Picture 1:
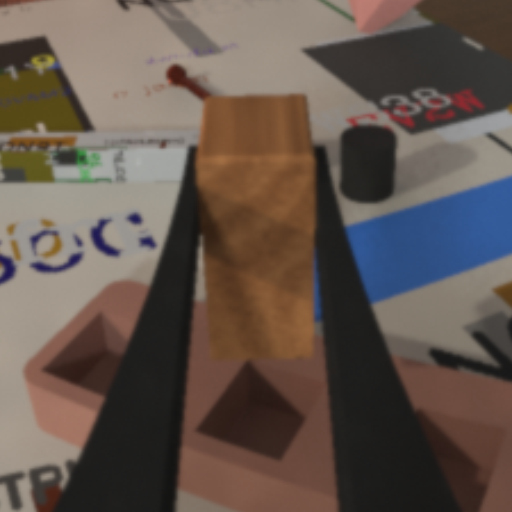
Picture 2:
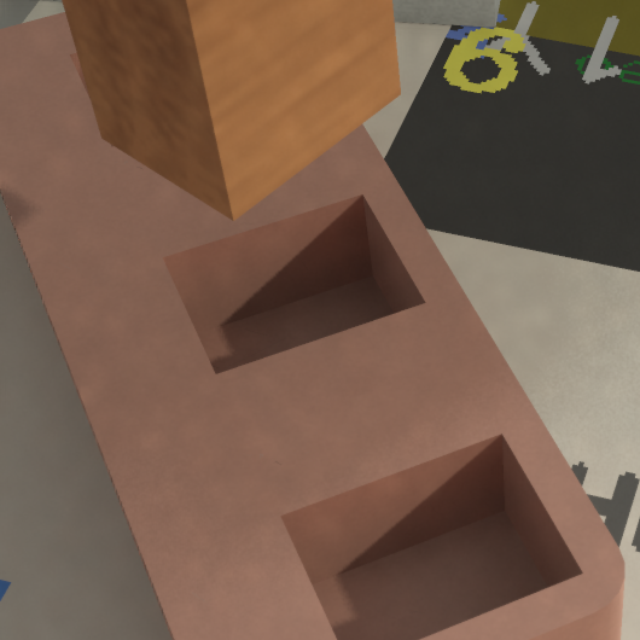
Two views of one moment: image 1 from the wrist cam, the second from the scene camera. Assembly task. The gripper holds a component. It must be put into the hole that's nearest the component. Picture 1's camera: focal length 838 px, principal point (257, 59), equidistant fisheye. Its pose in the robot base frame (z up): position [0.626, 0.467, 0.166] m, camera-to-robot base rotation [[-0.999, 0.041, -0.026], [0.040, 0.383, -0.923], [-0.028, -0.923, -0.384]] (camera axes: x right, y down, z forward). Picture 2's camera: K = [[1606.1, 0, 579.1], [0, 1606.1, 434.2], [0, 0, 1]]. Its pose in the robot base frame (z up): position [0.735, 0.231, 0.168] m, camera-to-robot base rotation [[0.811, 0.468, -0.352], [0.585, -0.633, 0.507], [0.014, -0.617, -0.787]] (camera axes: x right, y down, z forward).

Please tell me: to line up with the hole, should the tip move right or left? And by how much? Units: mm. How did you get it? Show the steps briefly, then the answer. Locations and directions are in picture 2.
Tip at (254, 122), hole at (292, 280)
Gap along the axis ≈ 26.6 mm
Pushed straight in, it lands at (284, 282)
Its miss has a component of 8.2 px left
Scale that way ≈ 7.94 px/mm
Offset = 8.2 / 7.94 = 1.0 mm
=> 1.0 mm right
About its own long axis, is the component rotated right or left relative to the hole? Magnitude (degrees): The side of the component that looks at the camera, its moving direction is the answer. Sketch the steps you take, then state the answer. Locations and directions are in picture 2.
Across its tip, its midline runs from (174, 180) to (330, 67)
Matched to the hole, that would run from (148, 153) to (356, 92)
So it's rolled about 26° right
=> 26 degrees right
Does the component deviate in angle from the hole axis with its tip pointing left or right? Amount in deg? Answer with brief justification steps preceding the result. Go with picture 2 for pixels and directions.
Tip at (254, 122)
10 mm back along its center line: (241, 52)
If it were straight, that would be at (241, 52)
The difference has a component of 0.0 px right
At about 9.26 px/mm, that's 0.0 / 9.26 = 0.0 mm
Its back end leans asin(0.0 / 10) = 0° that way
=> 0 degrees
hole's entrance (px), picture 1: (262, 407)
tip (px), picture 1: (261, 320)
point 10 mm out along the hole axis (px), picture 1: (261, 377)
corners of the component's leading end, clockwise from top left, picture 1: (220, 287), (302, 285), (308, 358), (215, 360)
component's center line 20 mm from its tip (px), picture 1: (259, 247)
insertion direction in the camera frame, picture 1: [0.03, 0.92, 0.38]
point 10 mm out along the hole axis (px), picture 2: (282, 223)
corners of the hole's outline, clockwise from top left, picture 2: (162, 257), (362, 194), (425, 302), (215, 374)
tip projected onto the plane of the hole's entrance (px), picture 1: (264, 404)
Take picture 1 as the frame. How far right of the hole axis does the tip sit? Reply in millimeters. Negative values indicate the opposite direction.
0.4
